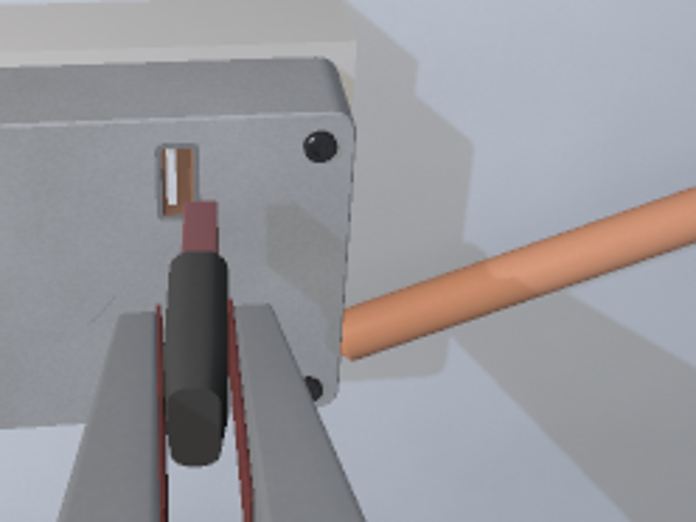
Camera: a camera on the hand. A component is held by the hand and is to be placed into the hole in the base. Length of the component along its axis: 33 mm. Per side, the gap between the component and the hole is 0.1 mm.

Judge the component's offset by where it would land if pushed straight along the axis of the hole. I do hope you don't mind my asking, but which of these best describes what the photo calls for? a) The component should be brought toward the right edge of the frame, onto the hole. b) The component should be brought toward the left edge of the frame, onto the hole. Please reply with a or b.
b

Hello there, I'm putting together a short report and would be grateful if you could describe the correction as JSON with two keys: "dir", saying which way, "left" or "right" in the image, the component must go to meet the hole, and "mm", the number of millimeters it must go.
{"dir": "left", "mm": 3.0}

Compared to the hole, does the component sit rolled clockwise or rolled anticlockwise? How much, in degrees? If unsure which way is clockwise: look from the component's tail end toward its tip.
anticlockwise, 0.9°

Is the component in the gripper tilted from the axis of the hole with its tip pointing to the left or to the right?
right

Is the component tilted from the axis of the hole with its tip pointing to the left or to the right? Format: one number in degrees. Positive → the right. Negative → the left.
+4.2

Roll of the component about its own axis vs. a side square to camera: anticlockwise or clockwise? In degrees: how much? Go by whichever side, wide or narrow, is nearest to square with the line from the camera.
anticlockwise, 3.0°

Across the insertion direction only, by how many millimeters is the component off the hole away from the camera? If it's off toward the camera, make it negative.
-1.1 mm

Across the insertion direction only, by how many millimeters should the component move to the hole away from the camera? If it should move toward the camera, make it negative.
+1.1 mm
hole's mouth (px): (177, 182)
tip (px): (202, 235)
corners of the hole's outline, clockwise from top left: (161, 149), (193, 147), (194, 214), (163, 215)
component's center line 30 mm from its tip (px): (195, 405)
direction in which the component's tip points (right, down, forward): [-0.03, -0.46, 0.89]
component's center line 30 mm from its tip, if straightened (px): (215, 404)
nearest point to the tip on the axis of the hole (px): (180, 243)
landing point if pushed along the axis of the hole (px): (197, 175)
